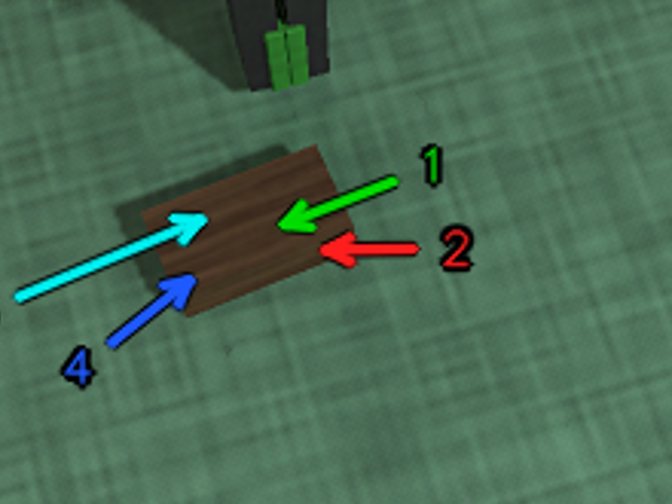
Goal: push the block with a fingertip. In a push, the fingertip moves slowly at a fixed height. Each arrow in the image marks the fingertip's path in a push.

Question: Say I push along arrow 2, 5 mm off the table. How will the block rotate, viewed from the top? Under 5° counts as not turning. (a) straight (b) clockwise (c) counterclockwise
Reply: a
